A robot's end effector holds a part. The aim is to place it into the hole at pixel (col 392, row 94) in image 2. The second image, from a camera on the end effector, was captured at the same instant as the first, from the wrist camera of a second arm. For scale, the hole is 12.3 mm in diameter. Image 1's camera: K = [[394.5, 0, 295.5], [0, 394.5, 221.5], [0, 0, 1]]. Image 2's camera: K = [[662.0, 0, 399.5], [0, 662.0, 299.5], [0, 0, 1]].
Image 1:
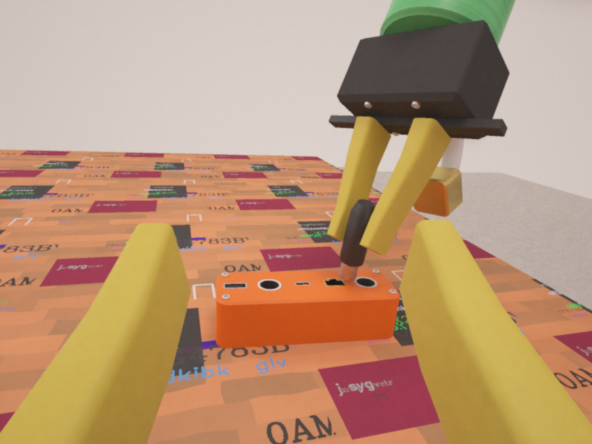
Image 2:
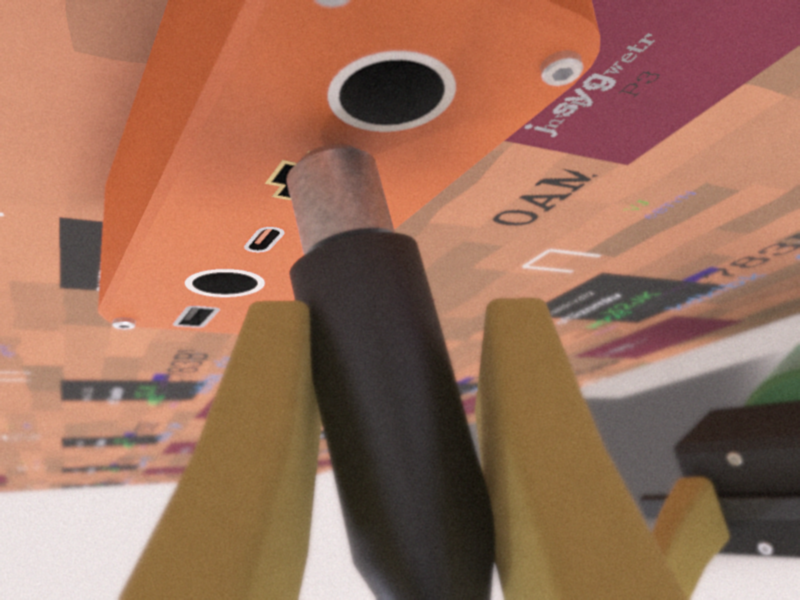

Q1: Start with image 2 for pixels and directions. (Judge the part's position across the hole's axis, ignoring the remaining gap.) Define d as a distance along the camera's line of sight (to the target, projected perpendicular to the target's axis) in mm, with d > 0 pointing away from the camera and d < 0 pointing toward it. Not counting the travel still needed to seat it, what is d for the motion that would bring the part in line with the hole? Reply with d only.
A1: -9.6
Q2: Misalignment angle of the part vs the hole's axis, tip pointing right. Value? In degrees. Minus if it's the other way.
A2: -9.1
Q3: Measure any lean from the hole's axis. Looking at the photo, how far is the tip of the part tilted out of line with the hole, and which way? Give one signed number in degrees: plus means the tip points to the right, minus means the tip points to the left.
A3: -9.1°
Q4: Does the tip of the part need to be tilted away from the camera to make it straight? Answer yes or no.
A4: yes
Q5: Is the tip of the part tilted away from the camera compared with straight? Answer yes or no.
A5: no
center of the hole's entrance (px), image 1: (365, 282)
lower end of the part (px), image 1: (346, 277)
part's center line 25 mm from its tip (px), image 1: (355, 245)
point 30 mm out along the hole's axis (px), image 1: (371, 239)
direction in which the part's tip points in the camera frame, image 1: [-0.15, 0.88, 0.45]
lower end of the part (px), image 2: (329, 161)
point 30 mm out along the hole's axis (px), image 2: (418, 346)
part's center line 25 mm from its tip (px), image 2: (376, 348)
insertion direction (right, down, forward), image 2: [-0.09, -0.94, 0.32]
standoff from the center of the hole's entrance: 2.4 mm
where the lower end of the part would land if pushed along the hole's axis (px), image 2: (328, 145)
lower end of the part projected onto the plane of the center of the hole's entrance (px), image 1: (346, 281)
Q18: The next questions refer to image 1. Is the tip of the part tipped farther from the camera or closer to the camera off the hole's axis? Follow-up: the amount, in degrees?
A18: 6.8° farther
